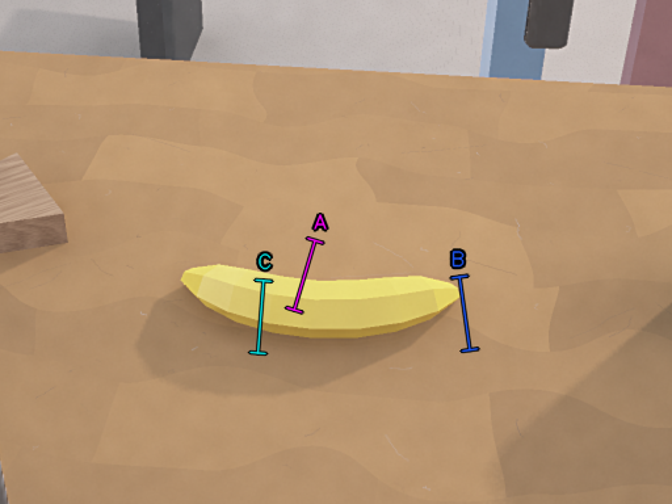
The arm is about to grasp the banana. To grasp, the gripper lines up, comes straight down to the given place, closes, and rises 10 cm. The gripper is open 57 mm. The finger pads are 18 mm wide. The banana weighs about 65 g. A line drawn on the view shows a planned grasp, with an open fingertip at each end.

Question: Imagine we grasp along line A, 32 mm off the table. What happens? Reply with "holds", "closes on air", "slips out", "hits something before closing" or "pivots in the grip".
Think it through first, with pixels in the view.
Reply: Open fingertips: (294, 309) and (315, 240)
Way in: clear.
Between the pads: nothing. They close 6 mm short of it.
Answer: closes on air
